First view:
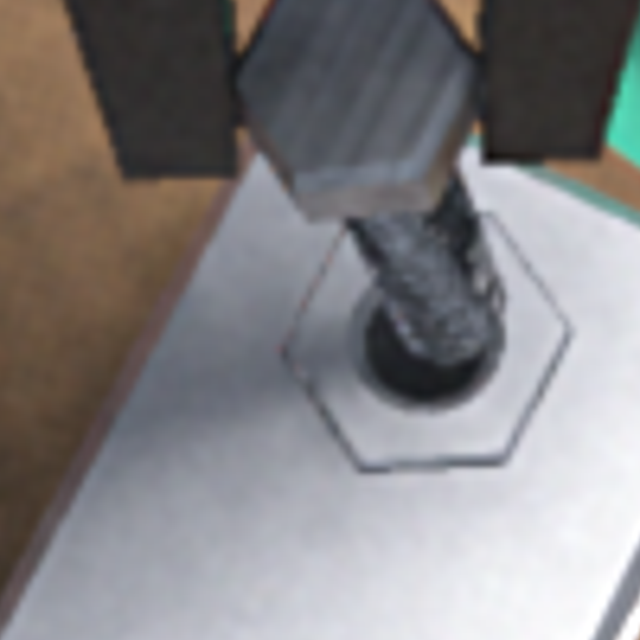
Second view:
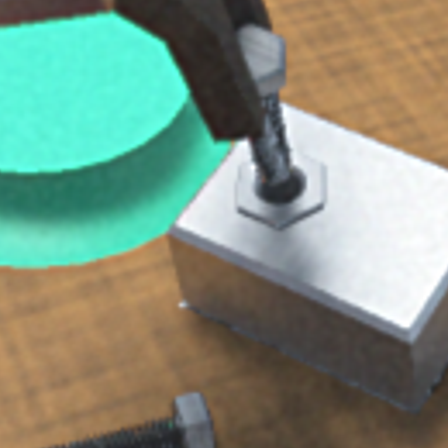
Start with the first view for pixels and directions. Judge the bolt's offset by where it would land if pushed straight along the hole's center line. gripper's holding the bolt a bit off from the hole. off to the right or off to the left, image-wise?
to the right

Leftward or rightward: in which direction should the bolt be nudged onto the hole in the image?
Leftward

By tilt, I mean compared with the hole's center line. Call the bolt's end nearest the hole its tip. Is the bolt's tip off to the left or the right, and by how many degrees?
The right, 9°

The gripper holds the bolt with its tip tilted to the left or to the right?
The tip is tilted to the right.

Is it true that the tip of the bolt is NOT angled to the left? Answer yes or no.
yes

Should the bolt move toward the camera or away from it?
toward

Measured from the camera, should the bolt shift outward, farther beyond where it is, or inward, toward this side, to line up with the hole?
Inward

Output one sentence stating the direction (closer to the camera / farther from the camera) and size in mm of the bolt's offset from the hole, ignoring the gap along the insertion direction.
The bolt is 1 mm farther from the camera.
